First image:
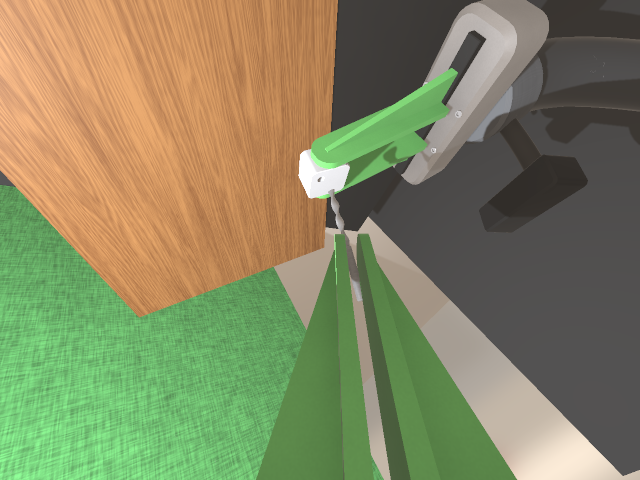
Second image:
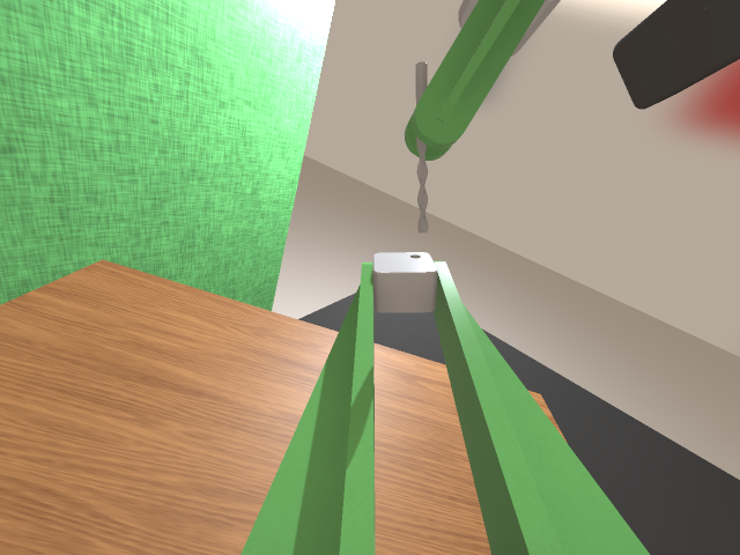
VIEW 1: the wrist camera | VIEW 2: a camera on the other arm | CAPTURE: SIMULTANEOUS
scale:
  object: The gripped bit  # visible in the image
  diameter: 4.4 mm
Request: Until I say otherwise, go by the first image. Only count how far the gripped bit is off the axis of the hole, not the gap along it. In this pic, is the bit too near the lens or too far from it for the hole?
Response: Too near
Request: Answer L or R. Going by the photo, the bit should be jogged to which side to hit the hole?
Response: L
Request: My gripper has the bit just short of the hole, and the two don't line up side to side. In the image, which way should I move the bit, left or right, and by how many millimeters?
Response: Left, 2.3 mm
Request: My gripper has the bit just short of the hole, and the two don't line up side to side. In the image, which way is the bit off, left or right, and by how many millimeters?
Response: Right, 2.3 mm
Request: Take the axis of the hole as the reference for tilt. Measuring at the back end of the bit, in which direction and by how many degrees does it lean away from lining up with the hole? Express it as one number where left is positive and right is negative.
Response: +10°
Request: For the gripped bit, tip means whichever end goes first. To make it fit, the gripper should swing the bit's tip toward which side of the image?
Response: Left
